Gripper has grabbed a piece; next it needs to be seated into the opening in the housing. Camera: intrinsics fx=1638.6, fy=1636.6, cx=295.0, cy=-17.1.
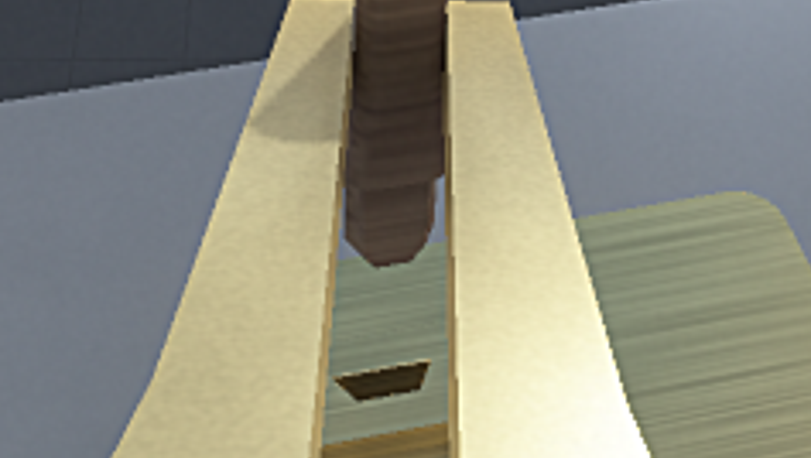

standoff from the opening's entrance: 23.9 mm
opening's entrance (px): (385, 381)
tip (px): (391, 259)
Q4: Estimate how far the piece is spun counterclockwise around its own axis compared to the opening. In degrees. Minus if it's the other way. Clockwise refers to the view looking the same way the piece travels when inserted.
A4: 0.0
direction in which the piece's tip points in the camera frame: [0.02, 0.72, 0.69]
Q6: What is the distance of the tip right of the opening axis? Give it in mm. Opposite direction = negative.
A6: 0.3
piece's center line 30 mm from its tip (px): (398, 73)
